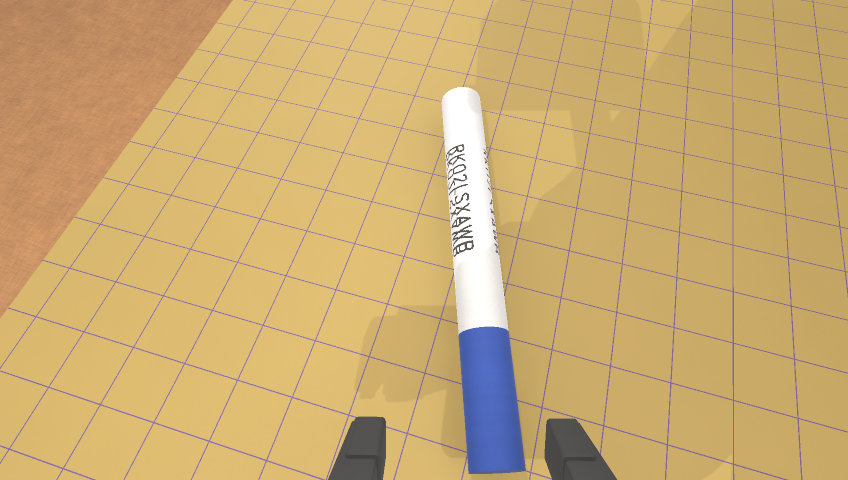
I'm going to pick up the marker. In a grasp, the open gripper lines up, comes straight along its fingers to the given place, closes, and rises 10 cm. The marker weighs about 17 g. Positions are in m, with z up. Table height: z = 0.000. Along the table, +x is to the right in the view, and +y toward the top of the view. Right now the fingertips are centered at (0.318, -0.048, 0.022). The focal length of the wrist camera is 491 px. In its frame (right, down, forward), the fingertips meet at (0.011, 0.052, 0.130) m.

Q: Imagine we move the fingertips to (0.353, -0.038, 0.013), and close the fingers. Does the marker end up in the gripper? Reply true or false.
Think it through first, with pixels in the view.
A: Open fingertips: (511, 406) and (656, 407)
Their height above the table: 0.013 m
Way in: a finger hits the marker at (497, 442).
Answer: false
